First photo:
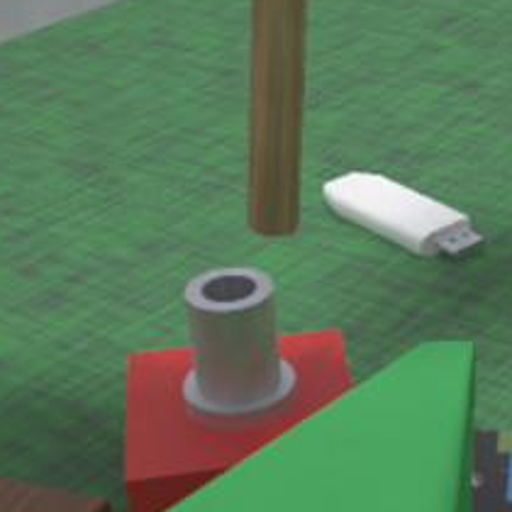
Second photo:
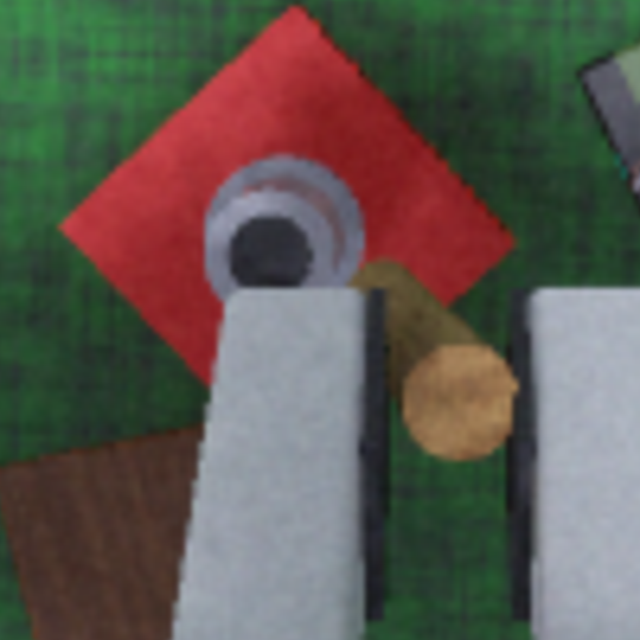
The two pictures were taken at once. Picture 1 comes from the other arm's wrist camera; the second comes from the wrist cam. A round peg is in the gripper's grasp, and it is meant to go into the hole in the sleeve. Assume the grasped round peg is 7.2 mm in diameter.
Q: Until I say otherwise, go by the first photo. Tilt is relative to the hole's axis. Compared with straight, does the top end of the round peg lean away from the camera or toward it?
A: toward

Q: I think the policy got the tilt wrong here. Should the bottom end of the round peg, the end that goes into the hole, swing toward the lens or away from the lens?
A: toward

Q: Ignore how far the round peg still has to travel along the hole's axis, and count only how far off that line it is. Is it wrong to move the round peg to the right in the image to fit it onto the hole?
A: Yes

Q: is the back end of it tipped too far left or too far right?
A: right

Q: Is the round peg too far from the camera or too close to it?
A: Too close to the camera, by 9.3 mm.

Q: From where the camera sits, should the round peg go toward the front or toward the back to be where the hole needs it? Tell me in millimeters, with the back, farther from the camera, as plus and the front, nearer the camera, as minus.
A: +9.3 mm
